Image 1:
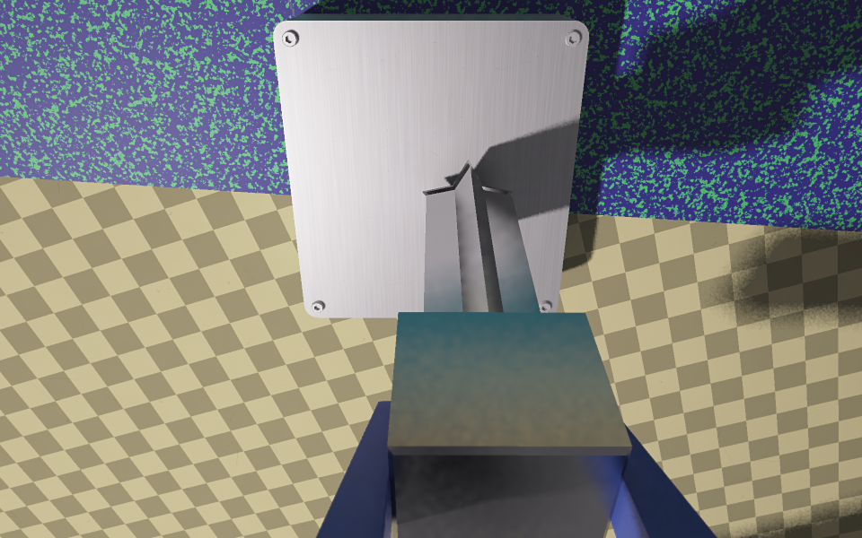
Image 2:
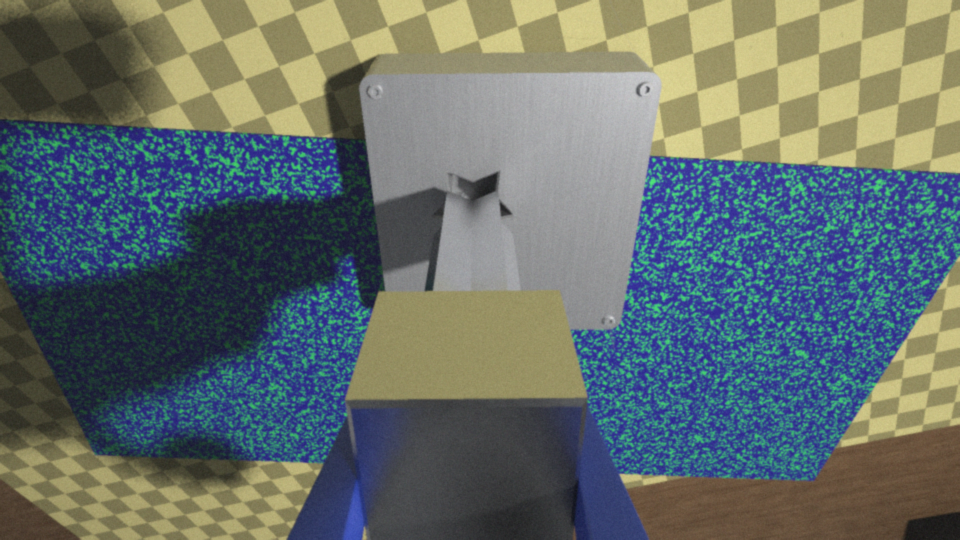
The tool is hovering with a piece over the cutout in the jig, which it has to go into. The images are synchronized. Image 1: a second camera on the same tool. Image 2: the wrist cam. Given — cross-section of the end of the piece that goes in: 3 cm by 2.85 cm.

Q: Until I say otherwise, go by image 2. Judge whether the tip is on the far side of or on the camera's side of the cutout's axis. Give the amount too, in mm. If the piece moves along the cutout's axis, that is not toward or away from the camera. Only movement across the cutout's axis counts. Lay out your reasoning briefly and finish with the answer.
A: Image 2: tip at [473, 221], cutout at [473, 204]
Image 1: tip at [468, 206], cutout at [466, 205]
Let g be the gap along the axis, d the offset away from image 2's camera, and s the offset to the right in image 2
s ≈ 0.1 mm
In image 2 it looks 6.6 mm out along the axis: 0.46 g + 0.89 d = 6.6
In image 1 it looks 0.6 mm out along the axis: 0.37 g - 0.91 d - 0.18 s = 0.6
Solving: g = 8.8 mm, d = 2.9 mm
=> 2.9 mm to the far side

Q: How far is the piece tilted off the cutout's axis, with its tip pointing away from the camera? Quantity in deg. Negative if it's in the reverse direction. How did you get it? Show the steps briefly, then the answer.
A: If it were straight, the piece would be seen about 29° from end-on
It's seen about 23° from end-on
Its back end leans 29 - 23 = 6° towards the camera, so its tip points away from the camera
=> 6
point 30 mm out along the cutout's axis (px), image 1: [471, 238]
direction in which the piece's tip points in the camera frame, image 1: [0.00, -0.56, 0.83]
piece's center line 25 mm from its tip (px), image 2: [472, 251]
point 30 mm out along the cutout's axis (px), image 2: [472, 245]
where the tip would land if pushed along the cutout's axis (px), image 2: [473, 210]
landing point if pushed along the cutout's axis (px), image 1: [467, 198]

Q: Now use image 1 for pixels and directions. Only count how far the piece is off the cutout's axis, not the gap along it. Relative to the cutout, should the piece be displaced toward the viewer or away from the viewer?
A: Away from the viewer

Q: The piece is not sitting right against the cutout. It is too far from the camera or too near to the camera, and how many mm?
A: Too near to the camera, by 2.8 mm.
